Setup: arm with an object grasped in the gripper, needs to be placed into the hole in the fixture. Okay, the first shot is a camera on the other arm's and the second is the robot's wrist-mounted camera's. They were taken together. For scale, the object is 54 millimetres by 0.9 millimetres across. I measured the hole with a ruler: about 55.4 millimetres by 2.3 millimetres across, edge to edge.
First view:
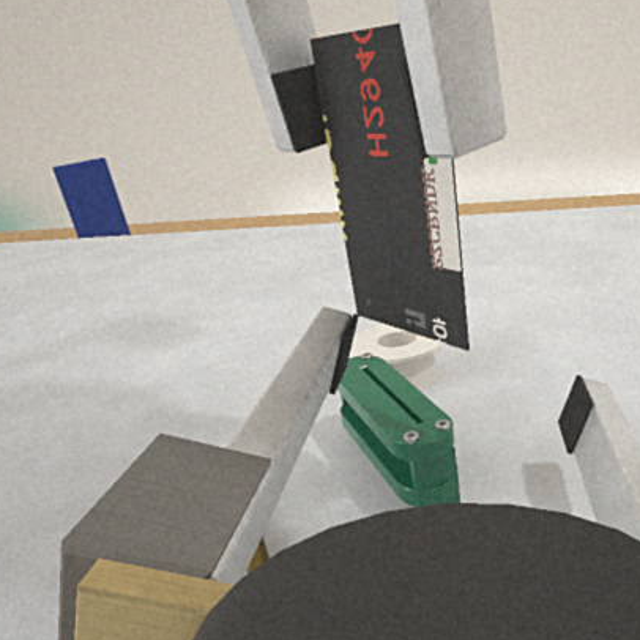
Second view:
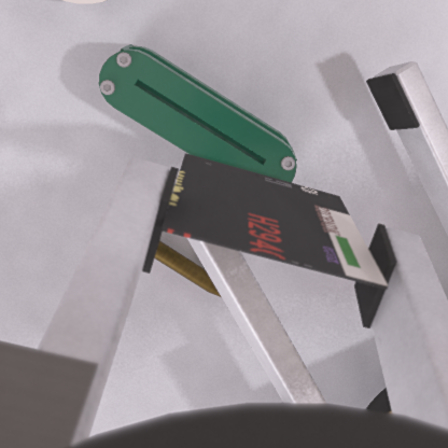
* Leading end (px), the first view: (408, 331)
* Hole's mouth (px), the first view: (389, 392)
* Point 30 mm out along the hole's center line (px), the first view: (378, 319)
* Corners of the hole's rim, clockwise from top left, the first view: (360, 367), (366, 366), (423, 421), (417, 423)
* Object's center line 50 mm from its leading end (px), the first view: (387, 171)
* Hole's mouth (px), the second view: (201, 123)
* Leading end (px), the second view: (263, 176)
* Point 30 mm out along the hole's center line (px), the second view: (198, 137)
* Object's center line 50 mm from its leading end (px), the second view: (270, 216)
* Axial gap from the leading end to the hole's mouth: 32.9 mm
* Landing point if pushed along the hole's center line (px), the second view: (260, 156)
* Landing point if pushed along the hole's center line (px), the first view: (420, 418)

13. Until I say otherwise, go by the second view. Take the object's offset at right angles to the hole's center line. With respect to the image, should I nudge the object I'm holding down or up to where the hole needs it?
up

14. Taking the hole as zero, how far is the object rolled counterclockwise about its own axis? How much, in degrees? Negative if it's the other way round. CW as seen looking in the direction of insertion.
16.6

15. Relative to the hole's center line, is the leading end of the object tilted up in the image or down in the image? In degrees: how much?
0.0 deg

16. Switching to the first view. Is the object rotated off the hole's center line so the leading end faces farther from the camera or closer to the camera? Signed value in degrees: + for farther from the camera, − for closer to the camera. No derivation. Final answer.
0.0

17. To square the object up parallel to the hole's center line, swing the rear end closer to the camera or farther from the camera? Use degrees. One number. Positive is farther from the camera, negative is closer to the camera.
0.0
